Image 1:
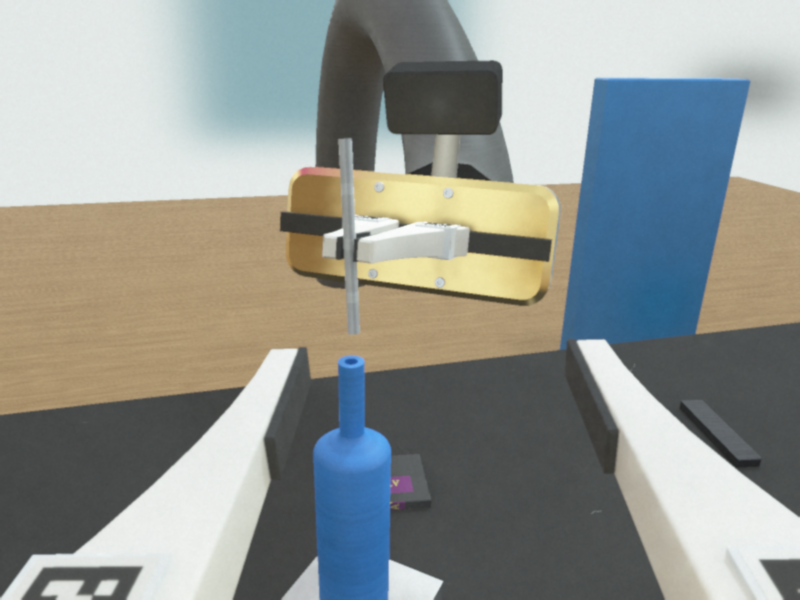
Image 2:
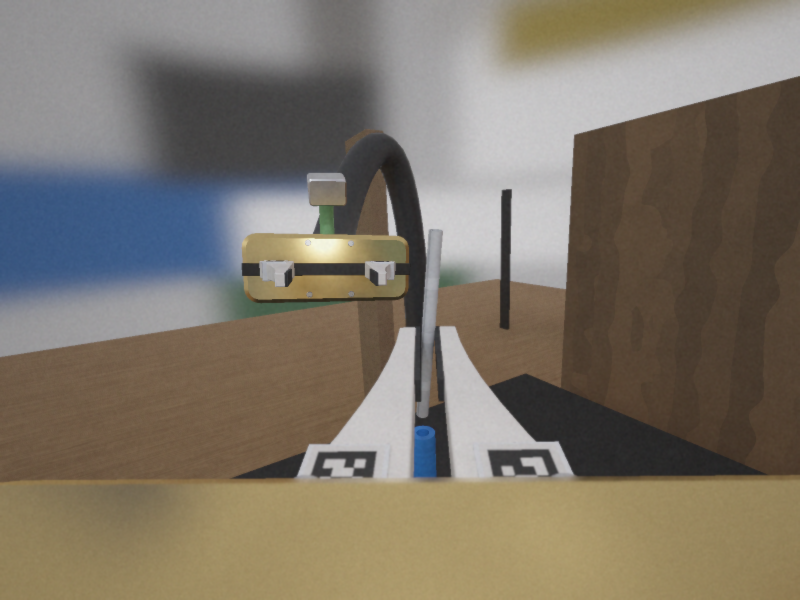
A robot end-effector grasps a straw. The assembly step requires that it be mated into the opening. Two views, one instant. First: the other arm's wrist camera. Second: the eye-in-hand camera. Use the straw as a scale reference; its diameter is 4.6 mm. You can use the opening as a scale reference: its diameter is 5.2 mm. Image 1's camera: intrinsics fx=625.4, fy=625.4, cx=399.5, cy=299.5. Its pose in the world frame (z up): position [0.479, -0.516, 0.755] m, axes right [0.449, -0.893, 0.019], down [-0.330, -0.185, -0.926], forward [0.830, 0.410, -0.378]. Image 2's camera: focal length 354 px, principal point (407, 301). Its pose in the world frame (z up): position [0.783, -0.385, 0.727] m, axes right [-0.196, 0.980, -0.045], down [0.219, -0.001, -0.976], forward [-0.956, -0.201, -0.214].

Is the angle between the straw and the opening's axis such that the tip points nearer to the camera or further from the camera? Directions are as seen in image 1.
nearer
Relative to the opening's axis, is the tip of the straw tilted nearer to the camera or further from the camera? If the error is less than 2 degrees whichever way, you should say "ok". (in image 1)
nearer
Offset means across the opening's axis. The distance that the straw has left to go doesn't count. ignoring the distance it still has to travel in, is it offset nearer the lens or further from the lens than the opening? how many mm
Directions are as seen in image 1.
further from the lens, 3.3 mm
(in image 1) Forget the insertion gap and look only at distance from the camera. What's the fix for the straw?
Move it toward the camera.
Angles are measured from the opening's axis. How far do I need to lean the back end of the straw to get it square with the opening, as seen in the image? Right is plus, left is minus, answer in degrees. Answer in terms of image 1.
2°
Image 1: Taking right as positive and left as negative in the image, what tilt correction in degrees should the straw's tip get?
-2°
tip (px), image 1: (353, 332)
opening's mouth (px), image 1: (351, 361)
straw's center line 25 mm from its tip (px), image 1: (350, 267)
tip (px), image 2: (422, 413)
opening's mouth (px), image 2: (422, 432)
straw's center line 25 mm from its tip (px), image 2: (426, 357)
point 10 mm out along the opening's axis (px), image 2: (421, 409)
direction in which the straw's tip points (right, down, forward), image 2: [-0.05, 0.93, 0.36]
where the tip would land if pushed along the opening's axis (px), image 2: (423, 437)
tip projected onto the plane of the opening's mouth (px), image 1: (354, 357)
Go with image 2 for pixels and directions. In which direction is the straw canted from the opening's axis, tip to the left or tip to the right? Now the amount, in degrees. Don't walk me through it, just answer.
left, 5 degrees
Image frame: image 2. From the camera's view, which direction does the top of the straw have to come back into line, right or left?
Left
